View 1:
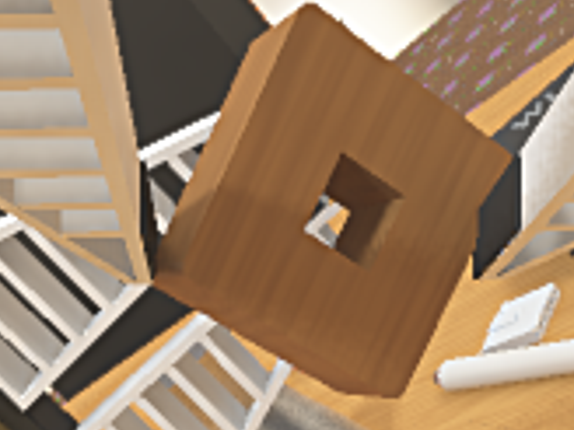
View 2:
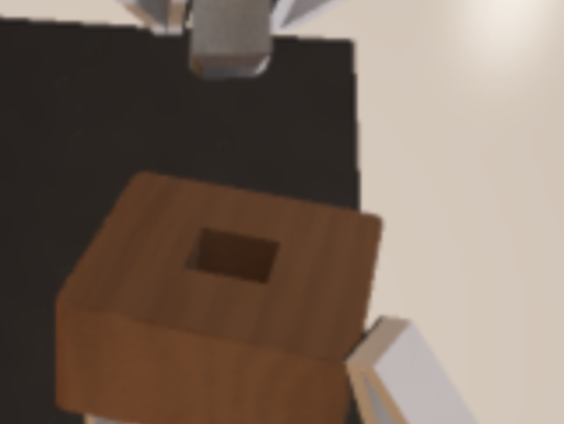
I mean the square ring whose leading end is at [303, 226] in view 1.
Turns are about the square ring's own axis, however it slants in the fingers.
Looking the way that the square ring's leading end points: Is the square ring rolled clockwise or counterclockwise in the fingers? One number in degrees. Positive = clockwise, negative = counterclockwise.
27.9

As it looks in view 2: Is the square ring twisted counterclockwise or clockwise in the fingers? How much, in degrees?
counterclockwise, 27.9°

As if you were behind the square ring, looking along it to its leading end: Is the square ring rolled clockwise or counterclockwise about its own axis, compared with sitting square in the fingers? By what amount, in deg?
clockwise, 27.9°

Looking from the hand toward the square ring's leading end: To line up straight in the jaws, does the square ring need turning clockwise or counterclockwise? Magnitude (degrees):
counterclockwise, 27.9°
